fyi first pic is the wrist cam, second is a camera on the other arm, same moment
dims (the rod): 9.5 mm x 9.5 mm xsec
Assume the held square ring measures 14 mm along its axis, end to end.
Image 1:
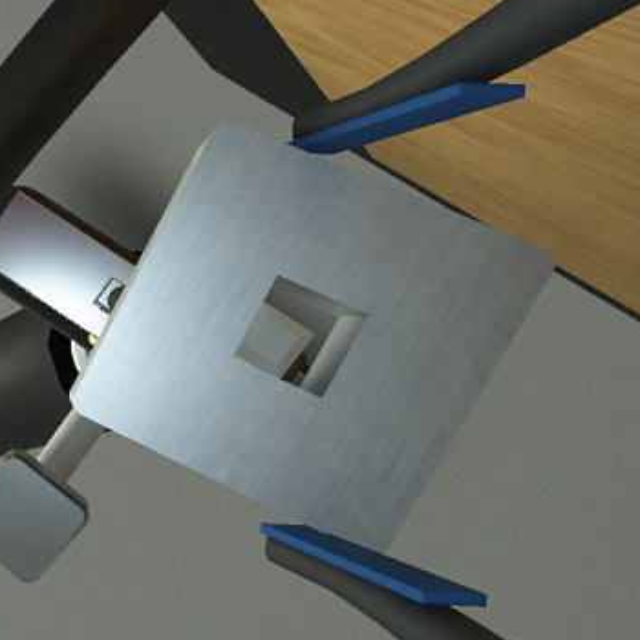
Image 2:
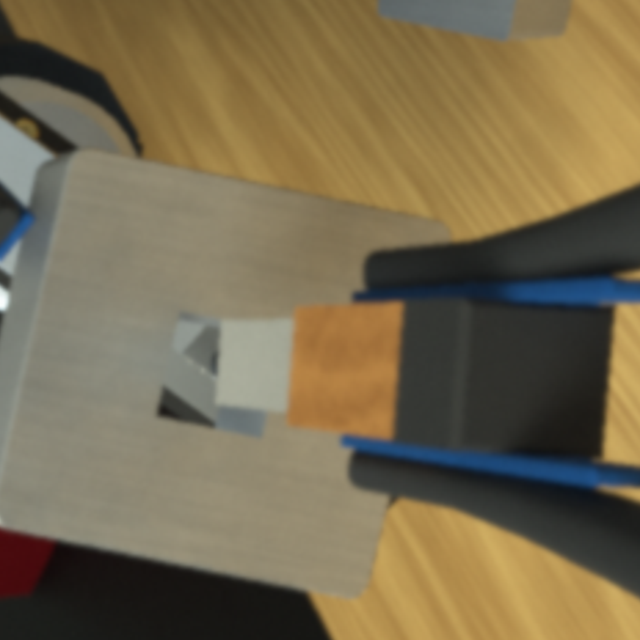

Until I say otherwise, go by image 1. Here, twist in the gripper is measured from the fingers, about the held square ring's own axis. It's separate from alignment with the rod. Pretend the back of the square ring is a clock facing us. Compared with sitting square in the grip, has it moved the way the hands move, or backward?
It has moved the way the hands move, 24°.

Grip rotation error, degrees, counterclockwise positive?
-24°

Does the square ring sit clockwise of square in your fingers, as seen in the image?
Yes

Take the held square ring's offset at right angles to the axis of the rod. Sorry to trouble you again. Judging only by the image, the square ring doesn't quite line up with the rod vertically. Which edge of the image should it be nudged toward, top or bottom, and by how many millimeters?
Bottom, 0.7 mm

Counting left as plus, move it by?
-1.3 mm

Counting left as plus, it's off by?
1.3 mm

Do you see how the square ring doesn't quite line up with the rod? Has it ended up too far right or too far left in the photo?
It's ended up too far left.

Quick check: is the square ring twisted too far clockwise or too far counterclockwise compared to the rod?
counterclockwise
